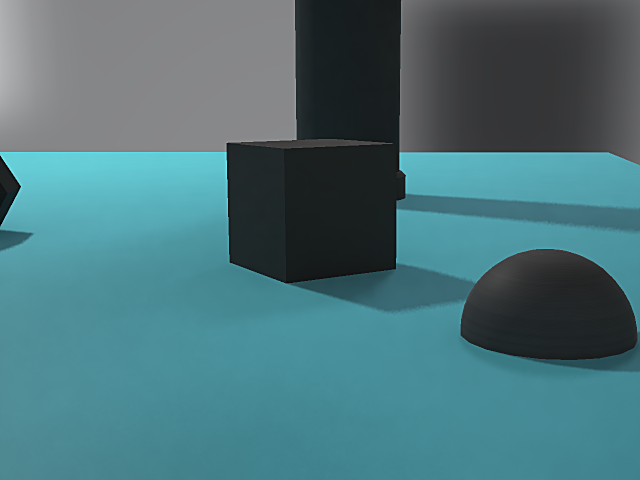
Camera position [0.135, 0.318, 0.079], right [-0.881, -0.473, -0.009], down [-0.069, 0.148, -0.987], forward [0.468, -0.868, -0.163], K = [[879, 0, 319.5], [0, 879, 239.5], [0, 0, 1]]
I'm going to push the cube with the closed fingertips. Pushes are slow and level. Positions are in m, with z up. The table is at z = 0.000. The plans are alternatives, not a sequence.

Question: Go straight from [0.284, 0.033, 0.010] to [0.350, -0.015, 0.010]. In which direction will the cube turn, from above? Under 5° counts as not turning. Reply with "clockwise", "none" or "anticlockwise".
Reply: clockwise

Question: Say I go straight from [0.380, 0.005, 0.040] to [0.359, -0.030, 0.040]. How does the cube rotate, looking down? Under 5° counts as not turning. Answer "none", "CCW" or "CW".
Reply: CW

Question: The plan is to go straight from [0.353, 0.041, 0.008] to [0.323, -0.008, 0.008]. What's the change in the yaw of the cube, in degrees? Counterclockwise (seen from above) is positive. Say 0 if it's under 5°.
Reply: 25

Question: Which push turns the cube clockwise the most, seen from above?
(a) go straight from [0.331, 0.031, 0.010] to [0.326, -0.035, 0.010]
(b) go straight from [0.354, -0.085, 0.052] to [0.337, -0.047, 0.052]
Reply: (b)
